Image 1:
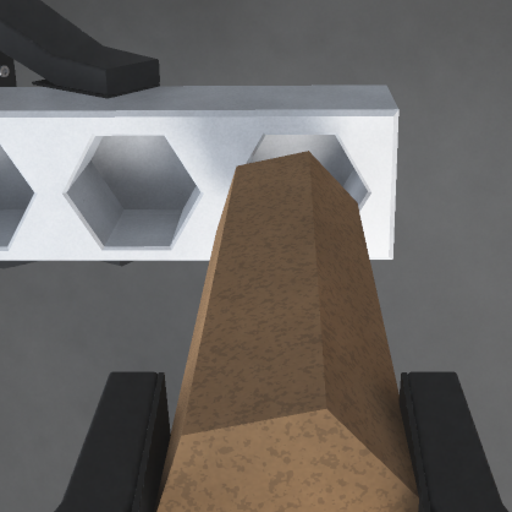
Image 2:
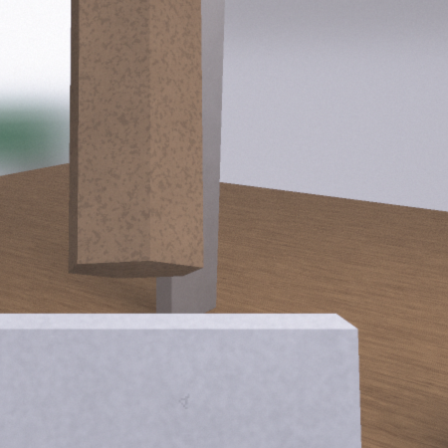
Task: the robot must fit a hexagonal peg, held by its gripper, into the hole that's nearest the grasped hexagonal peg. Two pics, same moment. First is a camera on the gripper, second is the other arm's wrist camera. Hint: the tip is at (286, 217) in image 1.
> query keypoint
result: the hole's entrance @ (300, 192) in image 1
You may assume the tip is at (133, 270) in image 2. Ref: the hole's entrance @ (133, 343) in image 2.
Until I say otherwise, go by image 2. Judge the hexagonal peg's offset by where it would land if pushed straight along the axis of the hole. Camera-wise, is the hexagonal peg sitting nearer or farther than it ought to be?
nearer
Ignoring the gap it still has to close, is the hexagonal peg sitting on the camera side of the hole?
Yes
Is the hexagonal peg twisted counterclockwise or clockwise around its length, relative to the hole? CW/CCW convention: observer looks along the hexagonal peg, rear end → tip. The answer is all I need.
counterclockwise
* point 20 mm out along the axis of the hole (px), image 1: (301, 215)
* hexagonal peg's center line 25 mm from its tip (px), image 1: (285, 251)
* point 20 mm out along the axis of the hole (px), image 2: (133, 275)
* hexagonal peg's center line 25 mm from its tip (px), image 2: (133, 185)
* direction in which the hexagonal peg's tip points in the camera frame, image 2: [0.00, 1.00, -0.09]
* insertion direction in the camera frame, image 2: [0.00, 1.00, -0.09]
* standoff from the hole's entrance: 21 mm
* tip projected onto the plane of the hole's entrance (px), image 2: (133, 343)
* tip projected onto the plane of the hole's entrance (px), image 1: (286, 193)
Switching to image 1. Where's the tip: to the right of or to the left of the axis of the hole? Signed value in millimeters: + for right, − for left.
-4
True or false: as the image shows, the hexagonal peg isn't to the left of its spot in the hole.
False
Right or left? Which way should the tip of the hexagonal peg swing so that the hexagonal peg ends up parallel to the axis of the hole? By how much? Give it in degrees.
0°
